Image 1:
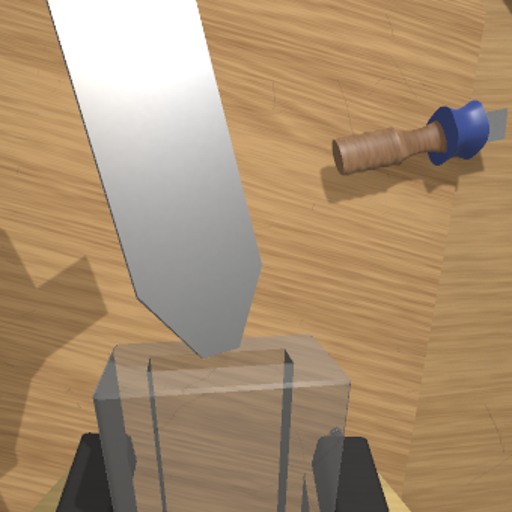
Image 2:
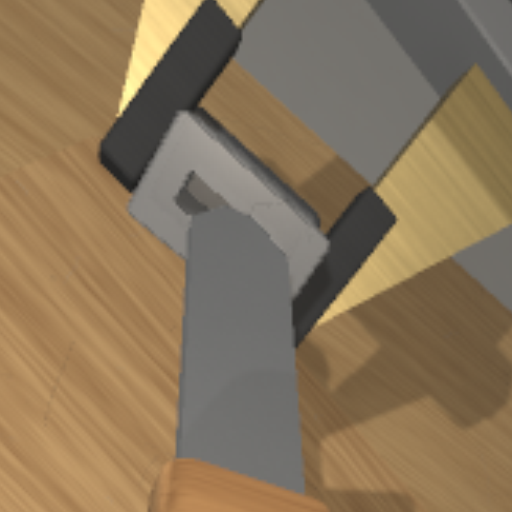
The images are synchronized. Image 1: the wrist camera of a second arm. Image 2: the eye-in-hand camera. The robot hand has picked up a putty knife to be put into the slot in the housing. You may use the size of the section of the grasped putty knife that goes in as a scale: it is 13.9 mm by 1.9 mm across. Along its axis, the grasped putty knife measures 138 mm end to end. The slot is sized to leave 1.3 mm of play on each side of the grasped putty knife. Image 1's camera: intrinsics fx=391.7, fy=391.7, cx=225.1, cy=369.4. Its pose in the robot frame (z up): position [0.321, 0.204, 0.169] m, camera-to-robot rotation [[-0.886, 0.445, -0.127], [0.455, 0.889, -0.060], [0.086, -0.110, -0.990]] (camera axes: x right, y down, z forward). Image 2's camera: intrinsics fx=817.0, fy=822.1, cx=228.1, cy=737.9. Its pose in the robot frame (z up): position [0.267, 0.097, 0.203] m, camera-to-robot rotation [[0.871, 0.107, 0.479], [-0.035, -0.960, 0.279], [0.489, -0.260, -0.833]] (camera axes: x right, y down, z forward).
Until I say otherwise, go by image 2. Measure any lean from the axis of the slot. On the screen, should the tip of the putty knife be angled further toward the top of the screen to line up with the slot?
No

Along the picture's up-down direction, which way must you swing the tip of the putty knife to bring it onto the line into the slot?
Downward

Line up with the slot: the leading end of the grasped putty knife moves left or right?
left

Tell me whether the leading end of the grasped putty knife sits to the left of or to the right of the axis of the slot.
right

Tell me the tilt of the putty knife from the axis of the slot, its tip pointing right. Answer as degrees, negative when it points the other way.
-1

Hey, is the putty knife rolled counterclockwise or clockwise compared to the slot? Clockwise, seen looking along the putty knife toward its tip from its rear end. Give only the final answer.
counterclockwise

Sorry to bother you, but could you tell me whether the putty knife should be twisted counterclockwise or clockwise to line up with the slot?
Clockwise
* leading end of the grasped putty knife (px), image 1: (220, 353)
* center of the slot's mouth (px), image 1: (219, 359)
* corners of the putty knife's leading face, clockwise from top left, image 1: (201, 358), (236, 347), (239, 347), (203, 358)
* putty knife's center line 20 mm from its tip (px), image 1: (168, 166)
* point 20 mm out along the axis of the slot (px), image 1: (214, 167)
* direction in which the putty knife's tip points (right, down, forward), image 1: [0.26, 0.95, 0.15]
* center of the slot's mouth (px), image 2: (229, 227)
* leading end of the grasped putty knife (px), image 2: (238, 214)
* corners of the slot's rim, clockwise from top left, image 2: (191, 170), (284, 252), (265, 280), (172, 201)
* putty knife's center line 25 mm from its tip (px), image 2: (239, 314)
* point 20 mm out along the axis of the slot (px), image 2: (227, 241)
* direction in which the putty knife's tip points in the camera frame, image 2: [0.00, -0.84, 0.54]
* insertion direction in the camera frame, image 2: [0.01, -0.59, 0.81]
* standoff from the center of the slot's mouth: 1.7 mm
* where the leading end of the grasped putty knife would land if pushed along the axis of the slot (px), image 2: (238, 213)
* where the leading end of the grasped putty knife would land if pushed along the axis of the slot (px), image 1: (220, 366)

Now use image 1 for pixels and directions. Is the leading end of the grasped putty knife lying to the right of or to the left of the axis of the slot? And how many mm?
right, 0.1 mm

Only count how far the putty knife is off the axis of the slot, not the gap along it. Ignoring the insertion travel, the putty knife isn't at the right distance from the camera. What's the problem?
It's too close to the camera.

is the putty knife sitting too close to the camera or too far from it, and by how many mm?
too close to the camera, 2.0 mm
